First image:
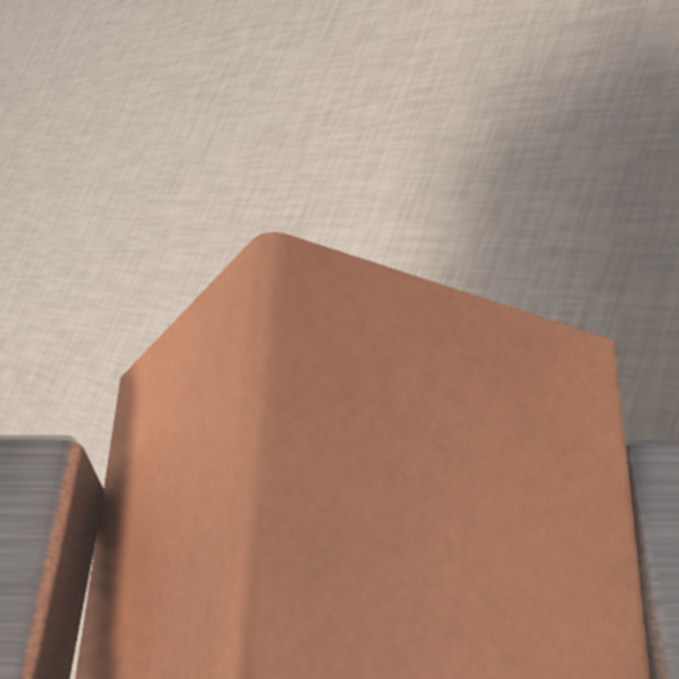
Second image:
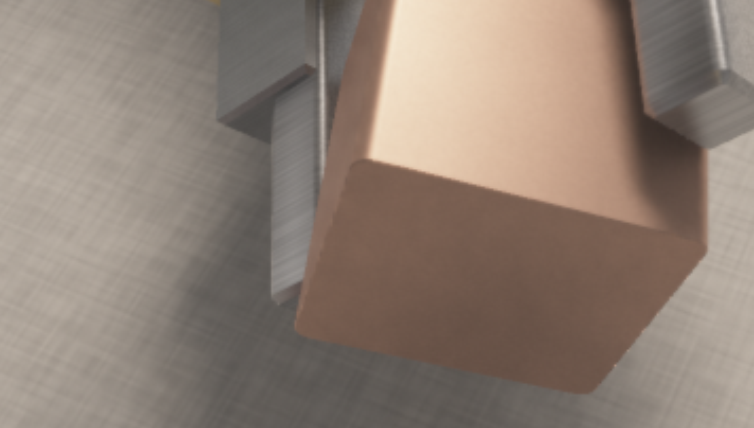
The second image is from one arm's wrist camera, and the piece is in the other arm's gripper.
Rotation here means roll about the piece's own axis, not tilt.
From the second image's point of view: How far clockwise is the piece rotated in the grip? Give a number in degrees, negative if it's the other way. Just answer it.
-30

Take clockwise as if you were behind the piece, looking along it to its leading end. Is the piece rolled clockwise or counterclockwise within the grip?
clockwise

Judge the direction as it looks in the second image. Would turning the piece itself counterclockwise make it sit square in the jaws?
no
